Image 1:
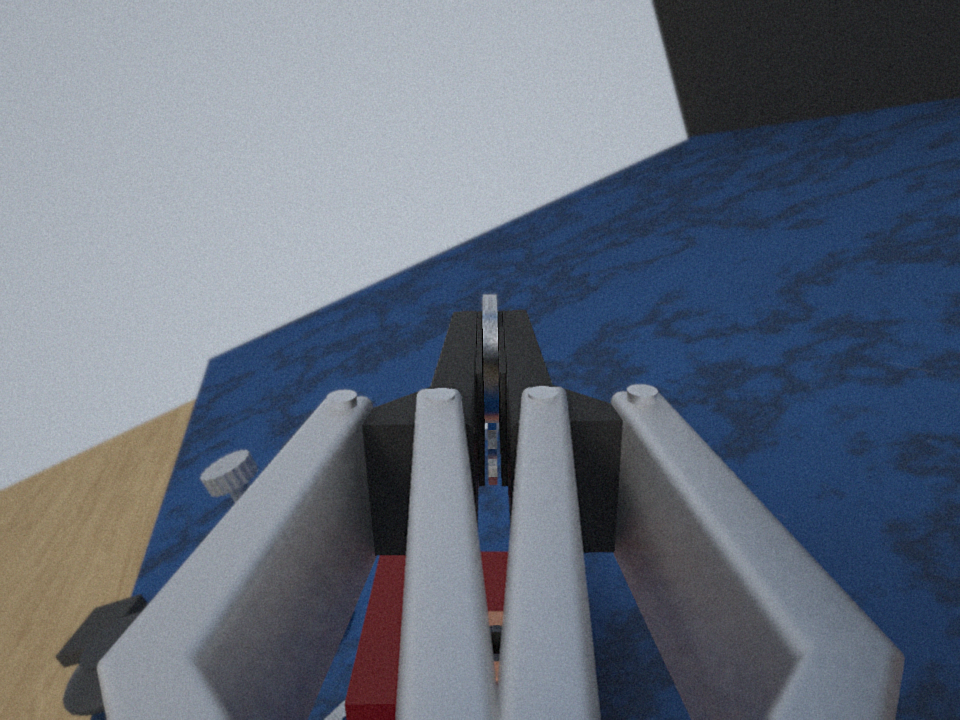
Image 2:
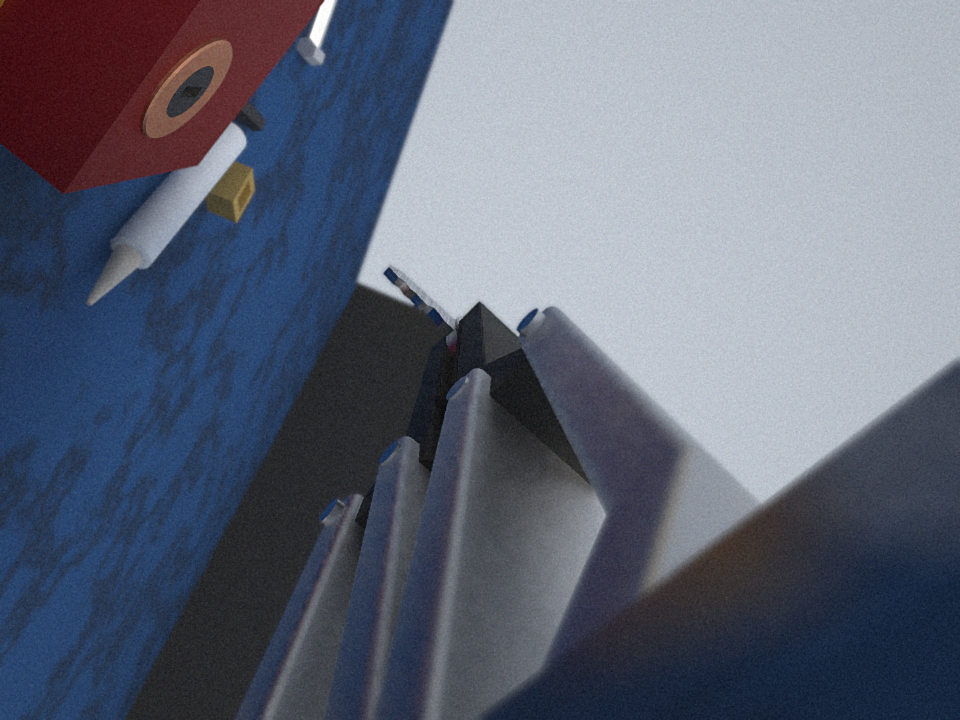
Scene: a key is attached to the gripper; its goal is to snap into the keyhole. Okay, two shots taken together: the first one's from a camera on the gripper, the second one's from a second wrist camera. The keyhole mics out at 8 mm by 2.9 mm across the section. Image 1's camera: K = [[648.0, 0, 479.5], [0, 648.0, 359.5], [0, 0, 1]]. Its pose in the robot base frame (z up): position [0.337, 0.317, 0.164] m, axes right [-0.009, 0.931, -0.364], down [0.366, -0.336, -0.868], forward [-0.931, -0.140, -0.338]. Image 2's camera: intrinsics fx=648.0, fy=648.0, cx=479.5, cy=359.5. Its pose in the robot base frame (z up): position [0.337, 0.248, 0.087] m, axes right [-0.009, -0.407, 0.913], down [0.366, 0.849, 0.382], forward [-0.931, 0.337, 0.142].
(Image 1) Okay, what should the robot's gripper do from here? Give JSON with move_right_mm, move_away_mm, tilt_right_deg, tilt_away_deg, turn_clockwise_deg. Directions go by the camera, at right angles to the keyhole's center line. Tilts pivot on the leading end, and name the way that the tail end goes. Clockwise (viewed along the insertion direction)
{"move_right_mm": 0.0, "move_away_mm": -0.2, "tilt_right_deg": 0, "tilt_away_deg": 0, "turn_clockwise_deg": 0}

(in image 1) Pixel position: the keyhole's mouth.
[496, 642]

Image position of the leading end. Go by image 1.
[493, 482]

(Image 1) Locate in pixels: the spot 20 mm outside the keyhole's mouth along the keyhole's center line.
[495, 585]

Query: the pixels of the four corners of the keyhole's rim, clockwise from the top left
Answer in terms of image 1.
[490, 632], [501, 631], [501, 653], [491, 654]

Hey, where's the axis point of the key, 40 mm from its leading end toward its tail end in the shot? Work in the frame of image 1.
[490, 331]

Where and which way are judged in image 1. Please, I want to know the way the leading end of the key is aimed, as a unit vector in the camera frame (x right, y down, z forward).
[0.02, 0.93, 0.37]

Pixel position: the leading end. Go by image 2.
[386, 269]

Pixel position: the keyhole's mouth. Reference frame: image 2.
[190, 92]

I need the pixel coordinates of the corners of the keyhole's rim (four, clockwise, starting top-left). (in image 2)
[186, 85], [202, 86], [194, 97], [177, 97]

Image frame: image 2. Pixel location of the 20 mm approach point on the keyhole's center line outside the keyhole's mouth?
[270, 164]

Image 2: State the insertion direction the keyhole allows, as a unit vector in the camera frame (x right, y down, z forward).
[-0.72, -0.65, -0.25]

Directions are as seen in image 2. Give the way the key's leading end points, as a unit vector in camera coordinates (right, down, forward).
[-0.72, -0.65, -0.25]

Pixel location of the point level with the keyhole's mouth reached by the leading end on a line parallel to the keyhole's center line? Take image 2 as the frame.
[191, 92]

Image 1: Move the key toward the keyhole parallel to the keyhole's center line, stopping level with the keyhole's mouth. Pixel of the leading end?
[496, 642]
